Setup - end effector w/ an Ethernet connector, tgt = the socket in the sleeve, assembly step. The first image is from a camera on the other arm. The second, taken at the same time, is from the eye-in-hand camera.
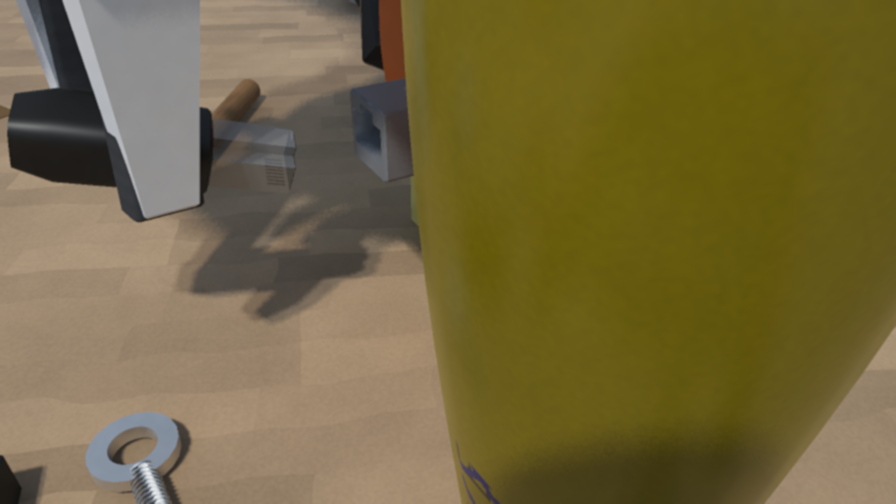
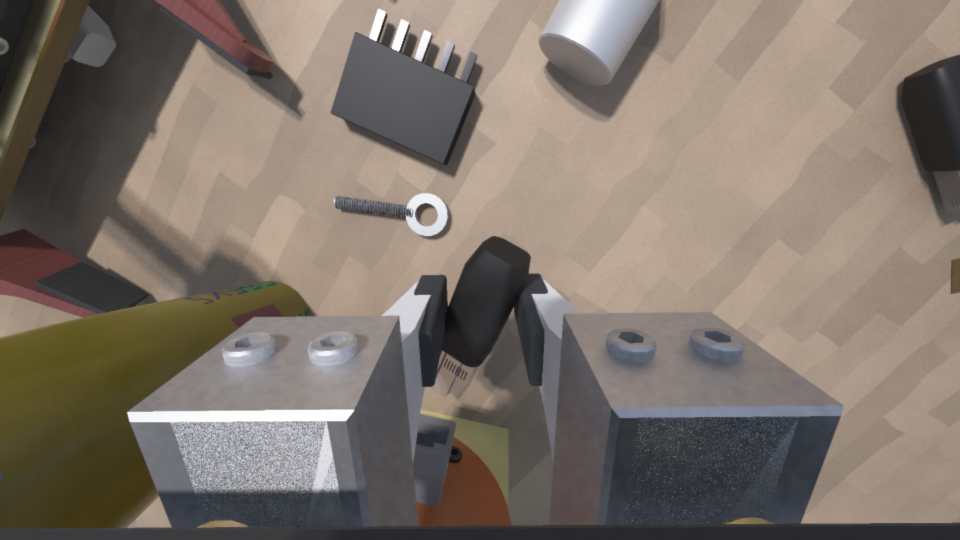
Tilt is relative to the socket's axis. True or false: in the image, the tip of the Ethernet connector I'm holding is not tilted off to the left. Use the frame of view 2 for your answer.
False

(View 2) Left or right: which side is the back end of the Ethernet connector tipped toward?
Right

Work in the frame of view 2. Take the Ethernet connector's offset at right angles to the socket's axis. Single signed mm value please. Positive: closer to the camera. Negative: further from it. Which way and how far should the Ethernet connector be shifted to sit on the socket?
3

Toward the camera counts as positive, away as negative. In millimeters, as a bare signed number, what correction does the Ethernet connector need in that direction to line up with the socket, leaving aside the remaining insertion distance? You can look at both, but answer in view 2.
3

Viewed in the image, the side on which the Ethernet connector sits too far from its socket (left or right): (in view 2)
Right

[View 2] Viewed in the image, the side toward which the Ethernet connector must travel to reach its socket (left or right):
Left

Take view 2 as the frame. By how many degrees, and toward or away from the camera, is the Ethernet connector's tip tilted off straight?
17.0 degrees, away from the camera.

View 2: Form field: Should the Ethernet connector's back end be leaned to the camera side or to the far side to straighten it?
The back end should be leaned 17.0° to the far side.

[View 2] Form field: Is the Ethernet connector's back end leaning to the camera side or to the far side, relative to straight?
The back end leans 17.0° to the camera side.

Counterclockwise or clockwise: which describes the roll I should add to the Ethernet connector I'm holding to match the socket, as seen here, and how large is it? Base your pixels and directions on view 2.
Counterclockwise, 17.9°.
